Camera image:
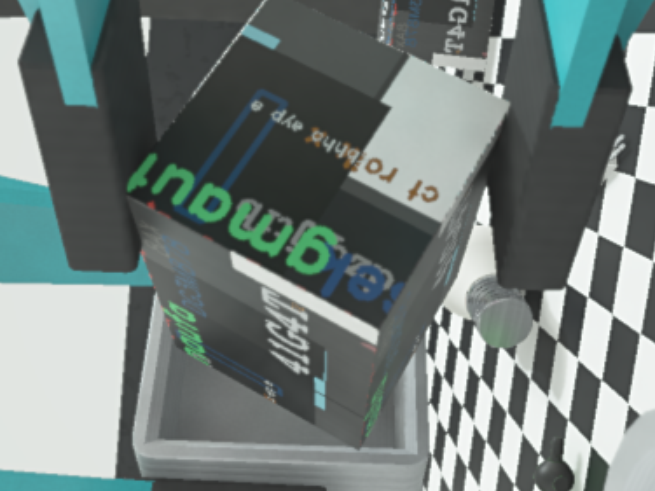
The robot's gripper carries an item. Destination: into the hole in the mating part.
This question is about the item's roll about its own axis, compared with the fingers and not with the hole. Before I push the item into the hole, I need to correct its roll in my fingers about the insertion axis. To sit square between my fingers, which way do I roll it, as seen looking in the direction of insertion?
Counterclockwise
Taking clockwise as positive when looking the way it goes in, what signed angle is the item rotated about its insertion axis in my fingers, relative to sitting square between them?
28°
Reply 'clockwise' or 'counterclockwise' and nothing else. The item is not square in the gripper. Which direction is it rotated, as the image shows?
clockwise
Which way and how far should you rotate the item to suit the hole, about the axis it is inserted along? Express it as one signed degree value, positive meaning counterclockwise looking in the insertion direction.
+28°
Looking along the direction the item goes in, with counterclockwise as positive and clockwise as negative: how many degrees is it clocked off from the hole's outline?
-28°
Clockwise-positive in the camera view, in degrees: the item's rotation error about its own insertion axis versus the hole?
28°
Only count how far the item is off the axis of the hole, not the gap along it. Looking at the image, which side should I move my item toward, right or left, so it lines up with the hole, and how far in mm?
Left, 5.9 mm
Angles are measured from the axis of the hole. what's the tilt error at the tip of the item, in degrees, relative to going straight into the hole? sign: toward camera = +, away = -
-12°
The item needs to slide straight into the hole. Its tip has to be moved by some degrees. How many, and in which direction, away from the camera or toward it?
12 degrees, toward the camera.
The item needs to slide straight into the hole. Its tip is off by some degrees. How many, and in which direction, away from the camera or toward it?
12 degrees, away from the camera.
